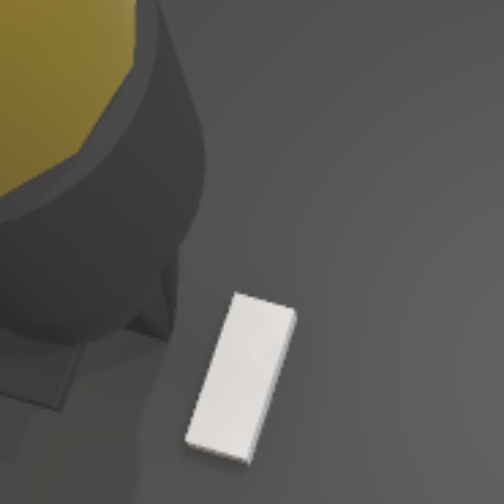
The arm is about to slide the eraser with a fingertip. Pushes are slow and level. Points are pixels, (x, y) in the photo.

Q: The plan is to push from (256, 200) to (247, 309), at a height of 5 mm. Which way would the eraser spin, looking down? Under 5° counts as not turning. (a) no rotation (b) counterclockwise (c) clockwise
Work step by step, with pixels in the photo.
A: In the photo, it goes mostly down.
The center of mass is at (242, 378).
The push's line passes through the center of mass.
Pushing down, through the center of mass, slides it with almost no turn.
Answer: a
